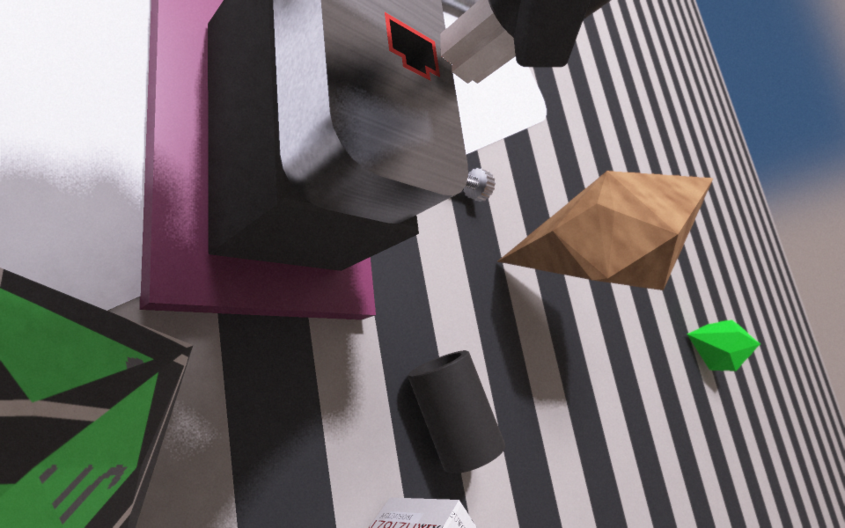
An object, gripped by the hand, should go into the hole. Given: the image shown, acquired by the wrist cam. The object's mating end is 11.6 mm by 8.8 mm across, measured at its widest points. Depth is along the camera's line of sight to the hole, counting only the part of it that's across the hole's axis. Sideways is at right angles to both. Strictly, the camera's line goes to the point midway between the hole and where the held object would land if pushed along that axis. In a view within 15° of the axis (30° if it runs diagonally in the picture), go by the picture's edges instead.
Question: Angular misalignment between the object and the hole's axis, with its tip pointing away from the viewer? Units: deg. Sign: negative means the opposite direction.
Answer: -1

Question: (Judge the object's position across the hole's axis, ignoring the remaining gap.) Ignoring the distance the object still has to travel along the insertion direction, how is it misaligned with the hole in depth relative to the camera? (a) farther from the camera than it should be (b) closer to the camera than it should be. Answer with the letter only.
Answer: a

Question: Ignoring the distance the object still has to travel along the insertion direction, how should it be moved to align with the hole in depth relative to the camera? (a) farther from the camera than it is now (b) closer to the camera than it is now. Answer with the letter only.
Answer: b

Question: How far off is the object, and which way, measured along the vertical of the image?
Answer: 8.0 mm toward the bottom

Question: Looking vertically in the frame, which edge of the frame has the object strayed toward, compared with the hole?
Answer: The bottom edge

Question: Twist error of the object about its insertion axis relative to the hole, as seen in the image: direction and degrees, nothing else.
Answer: clockwise 11°
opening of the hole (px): [413, 45]
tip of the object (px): [458, 59]
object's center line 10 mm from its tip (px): [493, 32]
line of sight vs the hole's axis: 59°
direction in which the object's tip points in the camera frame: [-0.68, 0.31, 0.66]
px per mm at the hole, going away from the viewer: 2.6
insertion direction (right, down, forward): [-0.69, 0.28, 0.67]
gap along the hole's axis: 2.3 mm
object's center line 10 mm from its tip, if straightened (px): [493, 33]
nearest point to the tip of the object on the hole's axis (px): [420, 39]
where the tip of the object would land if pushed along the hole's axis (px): [451, 65]
